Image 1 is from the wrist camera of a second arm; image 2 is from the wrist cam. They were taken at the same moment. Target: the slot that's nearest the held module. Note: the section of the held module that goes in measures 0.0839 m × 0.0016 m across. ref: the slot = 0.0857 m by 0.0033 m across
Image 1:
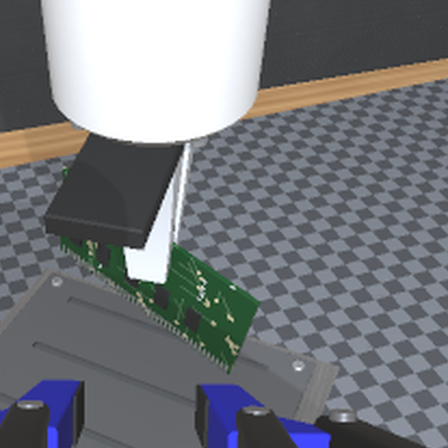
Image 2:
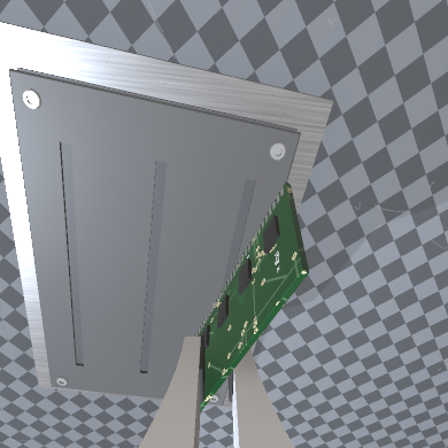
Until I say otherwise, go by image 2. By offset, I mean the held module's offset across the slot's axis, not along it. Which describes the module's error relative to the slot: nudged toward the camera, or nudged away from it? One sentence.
It's nudged toward the camera.

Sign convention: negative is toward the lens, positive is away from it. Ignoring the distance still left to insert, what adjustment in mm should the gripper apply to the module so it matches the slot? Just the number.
8.7

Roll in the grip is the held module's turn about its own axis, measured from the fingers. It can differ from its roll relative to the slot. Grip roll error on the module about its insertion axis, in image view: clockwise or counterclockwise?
clockwise

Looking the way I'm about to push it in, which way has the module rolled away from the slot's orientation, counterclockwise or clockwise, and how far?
Clockwise, 14°.

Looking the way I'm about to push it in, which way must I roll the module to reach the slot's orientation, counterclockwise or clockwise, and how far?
Counterclockwise, 14°.

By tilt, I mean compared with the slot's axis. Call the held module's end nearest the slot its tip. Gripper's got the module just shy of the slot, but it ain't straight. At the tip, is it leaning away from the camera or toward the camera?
Toward

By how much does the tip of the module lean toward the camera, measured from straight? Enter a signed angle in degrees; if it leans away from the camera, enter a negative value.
8°

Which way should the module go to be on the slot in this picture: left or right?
right

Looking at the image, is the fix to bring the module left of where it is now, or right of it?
The fix is to bring it right.

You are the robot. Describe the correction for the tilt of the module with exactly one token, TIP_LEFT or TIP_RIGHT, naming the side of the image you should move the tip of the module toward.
TIP_LEFT

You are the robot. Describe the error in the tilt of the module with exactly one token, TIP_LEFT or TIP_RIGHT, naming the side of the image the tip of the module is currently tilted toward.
TIP_RIGHT

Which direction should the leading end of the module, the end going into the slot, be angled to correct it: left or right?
left
